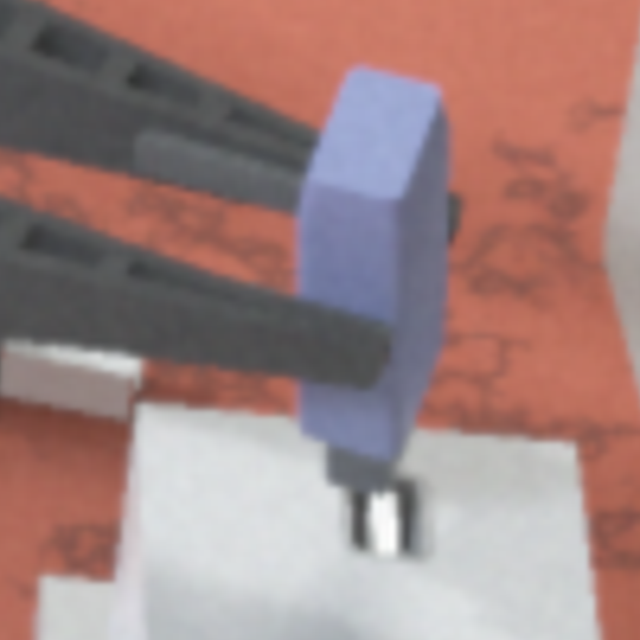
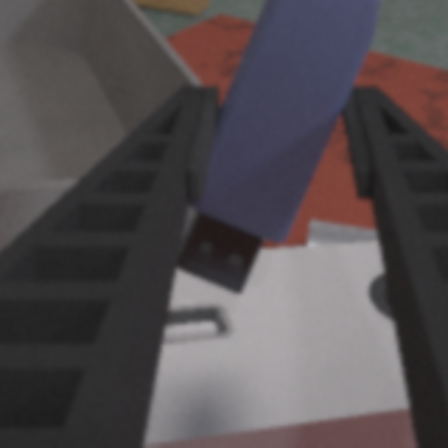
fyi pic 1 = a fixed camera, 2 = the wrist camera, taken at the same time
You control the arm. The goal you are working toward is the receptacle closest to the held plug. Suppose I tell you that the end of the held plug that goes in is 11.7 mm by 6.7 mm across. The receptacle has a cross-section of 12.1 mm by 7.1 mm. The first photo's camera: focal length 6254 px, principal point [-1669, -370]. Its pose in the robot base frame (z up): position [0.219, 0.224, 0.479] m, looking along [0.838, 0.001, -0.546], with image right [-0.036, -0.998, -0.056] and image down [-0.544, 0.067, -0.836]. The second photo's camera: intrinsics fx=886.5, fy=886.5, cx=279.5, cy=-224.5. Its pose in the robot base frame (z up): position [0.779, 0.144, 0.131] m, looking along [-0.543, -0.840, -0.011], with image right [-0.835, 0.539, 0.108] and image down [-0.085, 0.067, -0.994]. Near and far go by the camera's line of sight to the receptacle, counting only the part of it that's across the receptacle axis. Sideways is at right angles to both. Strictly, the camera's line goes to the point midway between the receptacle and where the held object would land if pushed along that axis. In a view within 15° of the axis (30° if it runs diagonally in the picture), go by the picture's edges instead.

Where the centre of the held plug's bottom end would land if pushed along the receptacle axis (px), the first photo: [359, 523]
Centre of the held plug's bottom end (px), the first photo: [371, 447]
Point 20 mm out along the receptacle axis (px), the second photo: [201, 203]
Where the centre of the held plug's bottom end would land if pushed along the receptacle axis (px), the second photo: [203, 332]

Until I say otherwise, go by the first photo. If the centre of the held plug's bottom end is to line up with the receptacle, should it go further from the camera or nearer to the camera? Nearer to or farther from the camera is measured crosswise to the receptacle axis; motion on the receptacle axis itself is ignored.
Further

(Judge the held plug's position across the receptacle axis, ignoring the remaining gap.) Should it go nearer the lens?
No

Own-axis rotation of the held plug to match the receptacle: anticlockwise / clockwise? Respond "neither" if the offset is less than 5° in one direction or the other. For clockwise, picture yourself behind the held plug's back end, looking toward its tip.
Anticlockwise

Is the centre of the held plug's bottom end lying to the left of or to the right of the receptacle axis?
Left

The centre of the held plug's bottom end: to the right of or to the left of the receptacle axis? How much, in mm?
Left, 3 mm
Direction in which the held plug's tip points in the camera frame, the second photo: [-0.39, 0.92, 0.04]

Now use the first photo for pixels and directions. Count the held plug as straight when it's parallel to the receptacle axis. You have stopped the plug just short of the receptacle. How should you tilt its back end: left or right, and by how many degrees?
Right, 4°

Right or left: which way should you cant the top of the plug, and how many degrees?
Right, 4 degrees

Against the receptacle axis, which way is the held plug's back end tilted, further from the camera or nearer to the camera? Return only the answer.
Nearer

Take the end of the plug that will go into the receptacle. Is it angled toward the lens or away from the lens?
Away from the lens
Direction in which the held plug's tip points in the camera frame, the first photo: [0.23, 0.67, 0.71]
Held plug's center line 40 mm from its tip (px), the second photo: [305, 48]
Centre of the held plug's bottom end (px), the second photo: [209, 271]
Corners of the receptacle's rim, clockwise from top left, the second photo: [148, 313], [218, 306], [229, 333], [156, 340]
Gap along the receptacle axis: 10 mm
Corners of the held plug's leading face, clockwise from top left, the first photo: [355, 394], [420, 412], [386, 502], [321, 483]
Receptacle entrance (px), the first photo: [386, 514]
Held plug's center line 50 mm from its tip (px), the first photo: [374, 152]
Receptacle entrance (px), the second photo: [188, 323]
